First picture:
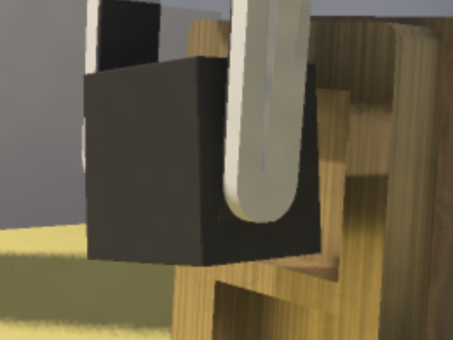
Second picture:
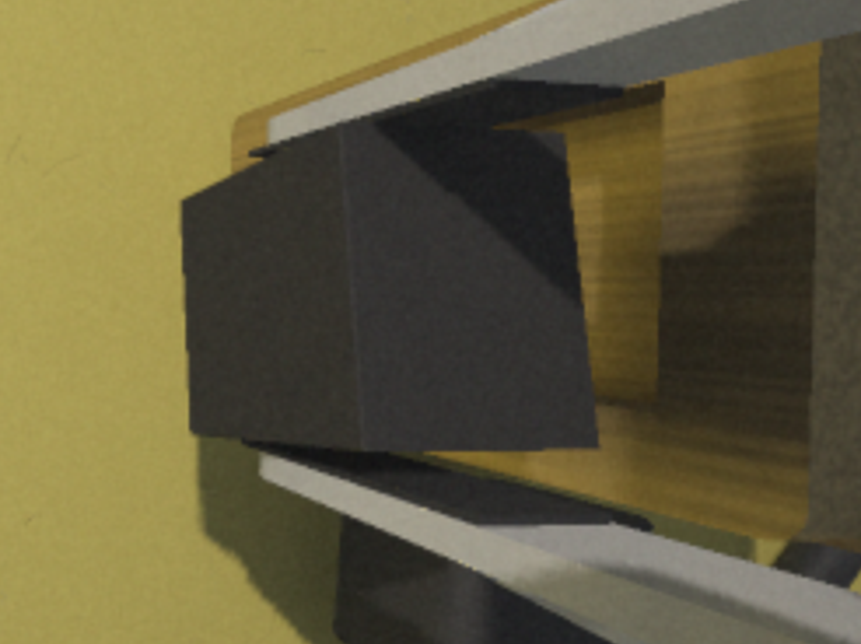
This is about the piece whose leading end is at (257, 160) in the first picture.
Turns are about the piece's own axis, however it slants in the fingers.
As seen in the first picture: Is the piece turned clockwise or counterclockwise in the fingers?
Counterclockwise

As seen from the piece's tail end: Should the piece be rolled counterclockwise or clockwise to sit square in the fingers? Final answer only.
Clockwise

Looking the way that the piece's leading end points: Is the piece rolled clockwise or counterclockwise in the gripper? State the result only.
Counterclockwise
